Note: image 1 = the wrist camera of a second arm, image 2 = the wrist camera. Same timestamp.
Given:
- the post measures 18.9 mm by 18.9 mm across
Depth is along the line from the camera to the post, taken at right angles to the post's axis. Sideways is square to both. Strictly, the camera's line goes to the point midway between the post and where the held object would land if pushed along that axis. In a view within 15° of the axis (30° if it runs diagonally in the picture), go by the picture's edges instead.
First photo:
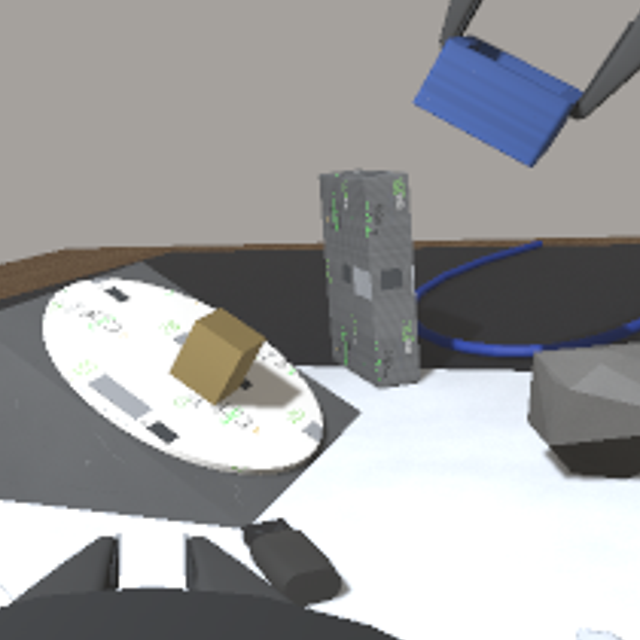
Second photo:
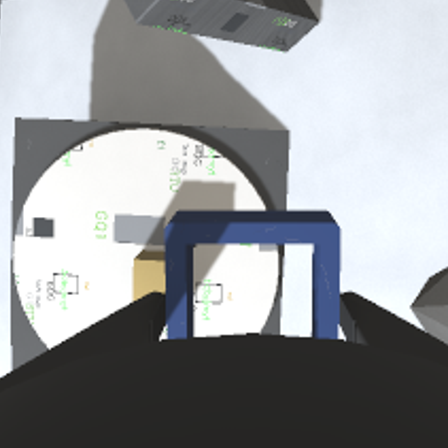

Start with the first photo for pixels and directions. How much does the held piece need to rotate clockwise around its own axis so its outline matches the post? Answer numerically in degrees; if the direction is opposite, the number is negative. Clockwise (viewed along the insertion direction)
3

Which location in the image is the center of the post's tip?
(231, 329)

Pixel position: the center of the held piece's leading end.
(482, 127)

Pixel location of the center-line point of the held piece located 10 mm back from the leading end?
(501, 96)

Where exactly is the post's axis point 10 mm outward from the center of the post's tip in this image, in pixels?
(245, 304)

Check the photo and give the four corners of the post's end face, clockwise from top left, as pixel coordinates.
(195, 320), (220, 307), (266, 338), (243, 353)

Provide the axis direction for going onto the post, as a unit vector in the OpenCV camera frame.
[-0.39, 0.80, 0.46]

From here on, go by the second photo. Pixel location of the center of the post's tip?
(159, 287)

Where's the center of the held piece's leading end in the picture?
(252, 288)

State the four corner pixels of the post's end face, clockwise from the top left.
(133, 259), (186, 262), (184, 314), (132, 311)

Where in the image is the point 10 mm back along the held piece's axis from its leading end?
(252, 298)

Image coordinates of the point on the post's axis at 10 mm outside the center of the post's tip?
(155, 293)

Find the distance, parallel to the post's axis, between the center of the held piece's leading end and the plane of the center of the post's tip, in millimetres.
90 mm

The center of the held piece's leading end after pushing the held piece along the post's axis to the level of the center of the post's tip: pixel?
(252, 235)

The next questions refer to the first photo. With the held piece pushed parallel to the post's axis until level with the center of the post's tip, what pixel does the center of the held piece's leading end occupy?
(334, 368)
